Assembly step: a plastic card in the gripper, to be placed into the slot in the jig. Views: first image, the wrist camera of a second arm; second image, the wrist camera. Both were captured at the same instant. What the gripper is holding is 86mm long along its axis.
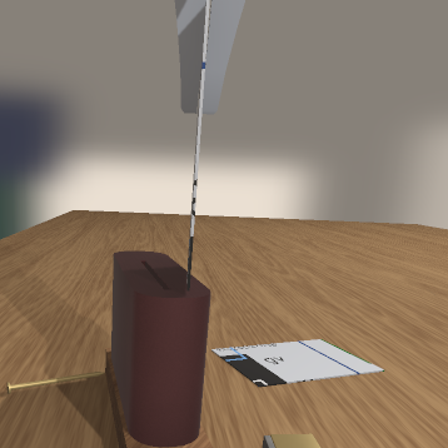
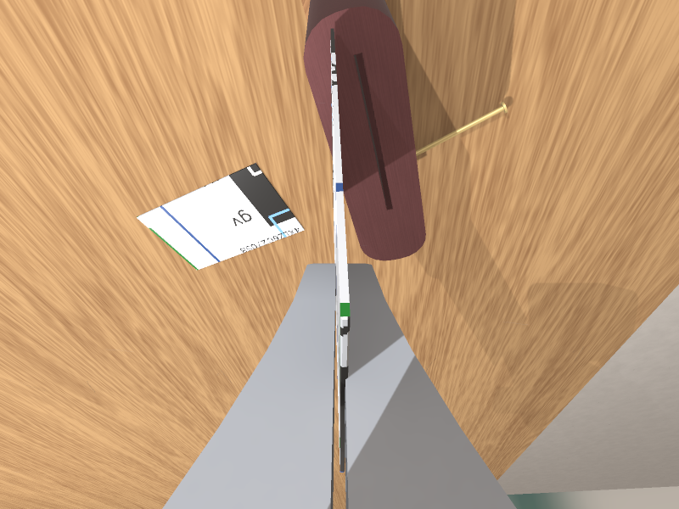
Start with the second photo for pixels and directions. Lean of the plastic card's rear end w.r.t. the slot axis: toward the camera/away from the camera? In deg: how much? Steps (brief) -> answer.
If it were straight, the plastic card would be seen about 28° from end-on
It's seen about 28° from end-on
Its rear end leans 28 - 28 = 0°
=> 0 degrees
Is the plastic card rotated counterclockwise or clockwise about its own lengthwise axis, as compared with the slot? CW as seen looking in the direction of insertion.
Clockwise
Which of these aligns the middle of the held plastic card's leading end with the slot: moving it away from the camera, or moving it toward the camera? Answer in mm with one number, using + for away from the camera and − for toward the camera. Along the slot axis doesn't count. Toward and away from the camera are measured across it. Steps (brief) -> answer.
The second photo: leading end at [333, 128], slot at [376, 144]
The first photo: leading end at [188, 274], slot at [153, 273]
Let g be the gap along the axis, d the offset away from the second photo's camera, and s the offset to the right in the second photo
s ≈ -12.7 mm
In the second photo it looks -7.4 mm out along the axis: 0.51 g + 0.86 d + 0.09 s = -7.4
In the first photo it looks -0.1 mm out along the axis: 0.98 g + 0.2 d - 0.01 s = -0.1
Solving: g = 1.4 mm, d = -8.1 mm
=> 8.1
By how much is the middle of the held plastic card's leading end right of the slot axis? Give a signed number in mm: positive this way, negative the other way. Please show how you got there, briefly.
Leading end at [333, 128], slot at [376, 144]
Gap along the axis ≈ 1.4 mm
Pushed straight in, it lands at [333, 126]
Its miss has a component of 40.9 px left
Scale that way ≈ 3.21 px/mm
Offset = 40.9 / 3.21 = 12.7 mm
=> -12.7
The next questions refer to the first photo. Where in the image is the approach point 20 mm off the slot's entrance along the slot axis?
[156, 222]
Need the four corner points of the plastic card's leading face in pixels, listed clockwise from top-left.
[187, 263], [189, 263], [189, 290], [186, 290]
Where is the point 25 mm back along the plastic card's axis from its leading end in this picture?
[193, 207]
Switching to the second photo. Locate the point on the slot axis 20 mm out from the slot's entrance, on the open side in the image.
[383, 181]
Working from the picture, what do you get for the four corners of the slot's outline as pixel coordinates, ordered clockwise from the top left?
[354, 56], [361, 54], [392, 208], [387, 209]
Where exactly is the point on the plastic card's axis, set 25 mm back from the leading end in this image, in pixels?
[335, 176]
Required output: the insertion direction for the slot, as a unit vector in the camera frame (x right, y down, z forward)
[-0.03, -0.72, 0.69]
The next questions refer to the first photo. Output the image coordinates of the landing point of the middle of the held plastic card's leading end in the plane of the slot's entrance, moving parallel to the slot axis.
[188, 278]
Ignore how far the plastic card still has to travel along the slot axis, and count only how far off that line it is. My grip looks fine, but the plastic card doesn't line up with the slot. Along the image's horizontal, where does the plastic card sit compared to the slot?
To the right of it.
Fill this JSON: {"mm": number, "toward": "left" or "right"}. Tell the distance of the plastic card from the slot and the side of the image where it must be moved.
{"mm": 13.5, "toward": "left"}
